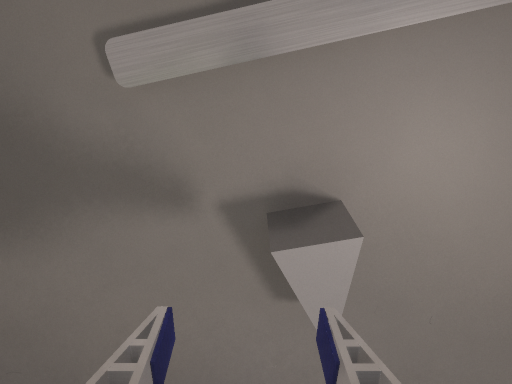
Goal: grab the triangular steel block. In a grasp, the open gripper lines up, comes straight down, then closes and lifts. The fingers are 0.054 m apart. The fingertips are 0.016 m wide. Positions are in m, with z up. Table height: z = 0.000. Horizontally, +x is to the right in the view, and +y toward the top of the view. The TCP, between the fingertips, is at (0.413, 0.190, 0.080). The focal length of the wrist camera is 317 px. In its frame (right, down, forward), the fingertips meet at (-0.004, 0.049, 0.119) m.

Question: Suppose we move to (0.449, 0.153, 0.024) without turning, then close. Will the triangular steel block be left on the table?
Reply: No

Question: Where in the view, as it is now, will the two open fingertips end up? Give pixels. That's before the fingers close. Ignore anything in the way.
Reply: (264, 293) and (355, 294)

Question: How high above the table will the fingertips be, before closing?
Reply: 0.024 m

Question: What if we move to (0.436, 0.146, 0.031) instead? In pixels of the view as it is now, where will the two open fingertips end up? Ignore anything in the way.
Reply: (241, 312) and (335, 313)

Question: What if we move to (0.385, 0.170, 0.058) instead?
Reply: (127, 319) and (244, 320)

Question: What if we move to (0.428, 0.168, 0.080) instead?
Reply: (217, 363) and (350, 363)
